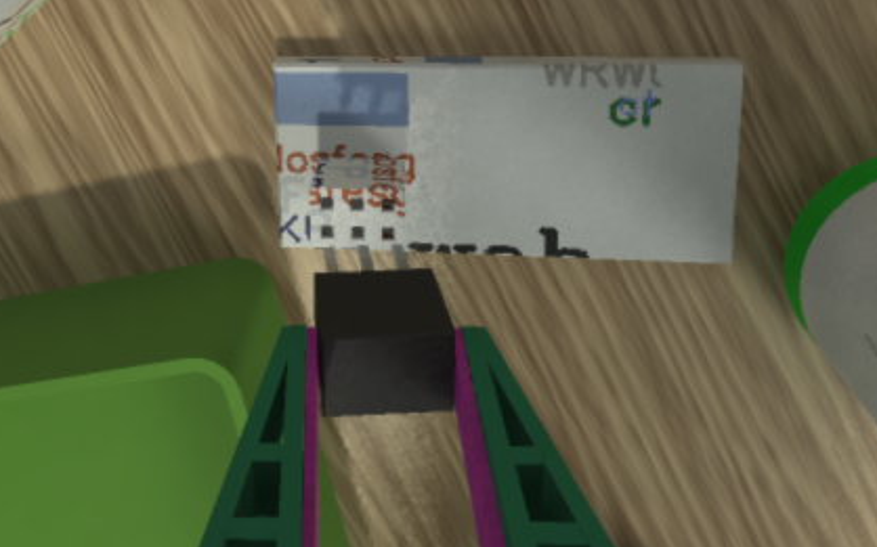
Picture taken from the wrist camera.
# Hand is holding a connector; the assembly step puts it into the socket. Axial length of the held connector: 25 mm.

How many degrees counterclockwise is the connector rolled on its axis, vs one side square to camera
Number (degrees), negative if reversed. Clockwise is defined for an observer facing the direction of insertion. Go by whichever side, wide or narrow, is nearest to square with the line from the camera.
-12
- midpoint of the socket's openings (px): (356, 218)
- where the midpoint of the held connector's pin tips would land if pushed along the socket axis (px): (368, 222)
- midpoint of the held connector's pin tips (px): (363, 265)

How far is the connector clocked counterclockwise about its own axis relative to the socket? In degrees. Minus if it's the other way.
-1
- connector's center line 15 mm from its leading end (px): (377, 325)
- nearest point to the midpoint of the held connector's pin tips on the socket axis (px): (350, 260)
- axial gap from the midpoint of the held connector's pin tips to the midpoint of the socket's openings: 14 mm

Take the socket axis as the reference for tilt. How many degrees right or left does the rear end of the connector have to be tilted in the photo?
11° left.

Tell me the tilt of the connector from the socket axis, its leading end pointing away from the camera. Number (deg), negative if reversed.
-1
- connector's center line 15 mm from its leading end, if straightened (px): (355, 321)
